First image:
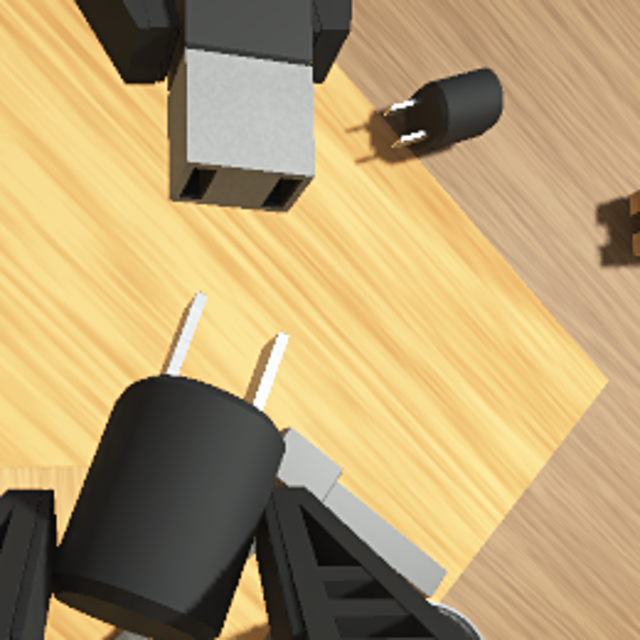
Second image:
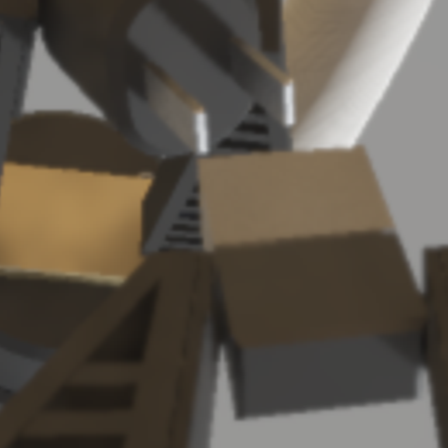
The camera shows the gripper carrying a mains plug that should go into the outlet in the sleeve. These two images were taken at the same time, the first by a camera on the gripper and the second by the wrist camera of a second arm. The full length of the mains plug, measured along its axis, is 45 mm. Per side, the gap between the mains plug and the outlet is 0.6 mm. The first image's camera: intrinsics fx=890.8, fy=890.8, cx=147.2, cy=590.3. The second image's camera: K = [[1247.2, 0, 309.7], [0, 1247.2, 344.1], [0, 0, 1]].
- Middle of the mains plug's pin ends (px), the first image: [236, 320]
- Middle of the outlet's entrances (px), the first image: [240, 189]
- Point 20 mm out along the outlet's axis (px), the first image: [242, 323]
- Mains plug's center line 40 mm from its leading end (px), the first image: [139, 583]
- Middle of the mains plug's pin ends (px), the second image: [246, 118]
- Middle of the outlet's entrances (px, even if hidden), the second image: [281, 192]
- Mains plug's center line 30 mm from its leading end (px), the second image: [146, 27]
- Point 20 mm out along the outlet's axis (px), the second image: [257, 105]
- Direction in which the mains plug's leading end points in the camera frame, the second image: [0.51, 0.55, -0.66]
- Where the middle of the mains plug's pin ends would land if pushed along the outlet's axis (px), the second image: [269, 208]
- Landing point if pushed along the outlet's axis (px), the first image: [234, 180]
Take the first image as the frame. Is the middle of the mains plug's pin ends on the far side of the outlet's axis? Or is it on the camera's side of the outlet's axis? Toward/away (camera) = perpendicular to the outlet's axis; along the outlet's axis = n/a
Camera's side
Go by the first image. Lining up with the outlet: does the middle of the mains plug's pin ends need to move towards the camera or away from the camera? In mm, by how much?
Away, 2.4 mm
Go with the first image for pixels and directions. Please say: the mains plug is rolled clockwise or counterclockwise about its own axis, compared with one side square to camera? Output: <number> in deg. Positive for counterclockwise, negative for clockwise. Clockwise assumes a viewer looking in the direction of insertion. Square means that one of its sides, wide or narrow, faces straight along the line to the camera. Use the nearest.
-12
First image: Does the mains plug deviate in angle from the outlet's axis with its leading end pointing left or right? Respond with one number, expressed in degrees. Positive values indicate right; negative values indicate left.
20
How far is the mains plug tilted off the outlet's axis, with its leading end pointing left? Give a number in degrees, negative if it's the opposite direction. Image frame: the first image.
-20
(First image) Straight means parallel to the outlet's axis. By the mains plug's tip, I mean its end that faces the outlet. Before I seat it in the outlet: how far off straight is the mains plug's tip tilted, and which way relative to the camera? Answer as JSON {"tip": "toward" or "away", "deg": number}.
{"tip": "away", "deg": 8}
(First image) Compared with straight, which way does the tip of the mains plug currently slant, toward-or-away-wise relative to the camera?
Away from the camera
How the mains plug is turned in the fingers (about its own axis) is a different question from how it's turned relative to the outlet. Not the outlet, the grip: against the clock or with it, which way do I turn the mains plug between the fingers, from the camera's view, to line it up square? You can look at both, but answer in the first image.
against
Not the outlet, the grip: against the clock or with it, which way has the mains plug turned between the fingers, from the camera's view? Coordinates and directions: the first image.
with
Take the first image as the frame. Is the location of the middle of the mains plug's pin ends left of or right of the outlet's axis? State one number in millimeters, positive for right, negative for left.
-0.8
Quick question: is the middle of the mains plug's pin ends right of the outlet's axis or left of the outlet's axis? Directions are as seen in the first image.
Left
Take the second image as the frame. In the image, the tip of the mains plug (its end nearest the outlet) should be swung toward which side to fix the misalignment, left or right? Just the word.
left
